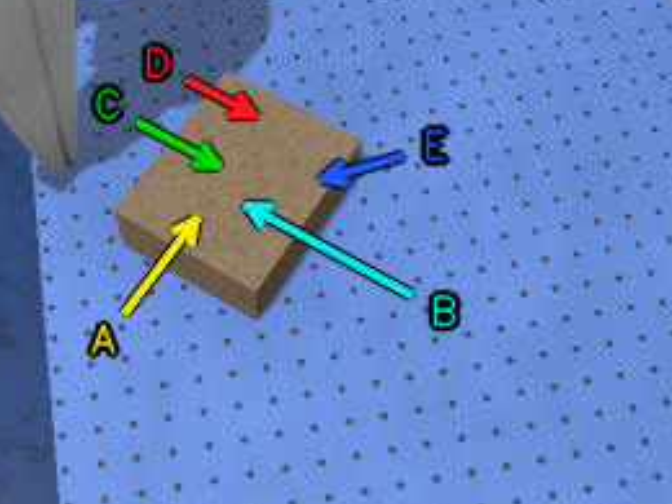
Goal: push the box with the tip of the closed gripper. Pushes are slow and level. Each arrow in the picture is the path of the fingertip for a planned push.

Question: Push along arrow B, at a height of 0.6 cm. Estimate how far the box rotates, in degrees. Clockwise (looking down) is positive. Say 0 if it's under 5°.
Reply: 0
